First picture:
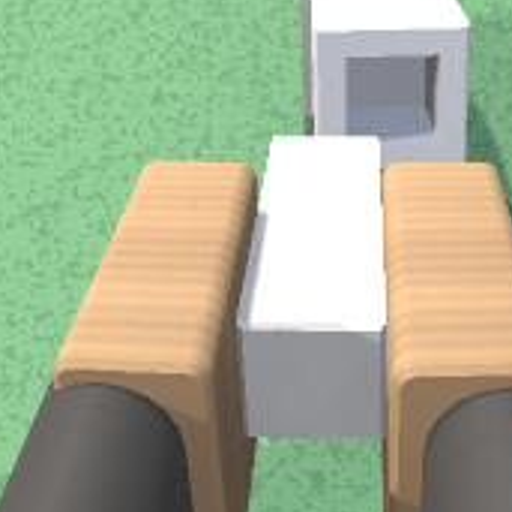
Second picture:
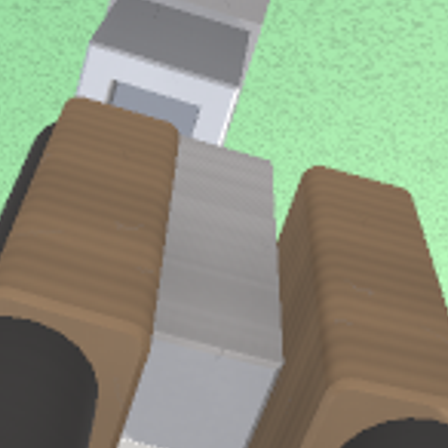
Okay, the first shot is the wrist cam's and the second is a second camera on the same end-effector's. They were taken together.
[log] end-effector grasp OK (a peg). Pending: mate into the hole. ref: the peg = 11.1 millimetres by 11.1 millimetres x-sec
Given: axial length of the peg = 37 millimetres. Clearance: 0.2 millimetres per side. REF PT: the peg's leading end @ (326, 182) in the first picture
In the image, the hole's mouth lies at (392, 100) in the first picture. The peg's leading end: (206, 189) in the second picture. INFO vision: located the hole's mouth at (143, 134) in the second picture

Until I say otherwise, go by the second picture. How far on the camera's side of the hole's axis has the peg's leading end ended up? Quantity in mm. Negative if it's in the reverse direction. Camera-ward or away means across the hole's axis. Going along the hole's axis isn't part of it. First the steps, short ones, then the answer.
The second picture: tip at (206, 189), hole at (143, 134)
The first picture: tip at (326, 182), hole at (392, 100)
Let g be the gap along the axis, d the offset away from the second picture's camera, and s the offset to the right in the second picture
s ≈ 8.7 mm
In the second picture it looks 3.1 mm out along the axis: 0.41 g + 0.91 d - 0.08 s = 3.1
In the first picture it looks 6.6 mm out along the axis: 0.36 g - 0.9 d - 0.23 s = 6.6
Solving: g = 16.1 mm, d = -3.1 mm
Final answer: 3.1

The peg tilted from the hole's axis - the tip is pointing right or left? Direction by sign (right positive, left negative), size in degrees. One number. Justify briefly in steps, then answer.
Tip at (206, 189)
30 mm back along its center line: (194, 354)
If it were straight, that would be at (172, 347)
The difference has a component of 23.4 px right
At about 12.29 px/mm, that's 23.4 / 12.29 = 1.9 mm
Its rear end leans asin(1.9 / 30) = 4° that way, so its tip points left
Final answer: -4

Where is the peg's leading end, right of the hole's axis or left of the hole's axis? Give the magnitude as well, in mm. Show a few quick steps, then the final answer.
Tip at (206, 189), hole at (143, 134)
Gap along the axis ≈ 15.9 mm
Pushed straight in, it lands at (218, 132)
Its miss has a component of 71.8 px right
Scale that way ≈ 8.22 px/mm
Offset = 71.8 / 8.22 = 8.7 mm
Final answer: 8.7 mm right

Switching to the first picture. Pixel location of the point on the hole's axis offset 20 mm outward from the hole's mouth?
(410, 168)

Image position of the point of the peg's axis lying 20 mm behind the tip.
(319, 276)

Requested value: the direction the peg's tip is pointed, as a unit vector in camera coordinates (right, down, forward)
[0.00, -0.29, 0.96]

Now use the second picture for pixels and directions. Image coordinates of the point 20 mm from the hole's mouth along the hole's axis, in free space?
(114, 207)

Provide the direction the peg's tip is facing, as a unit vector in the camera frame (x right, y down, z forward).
[0.00, -0.29, 0.96]

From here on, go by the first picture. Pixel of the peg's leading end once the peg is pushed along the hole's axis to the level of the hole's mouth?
(321, 126)
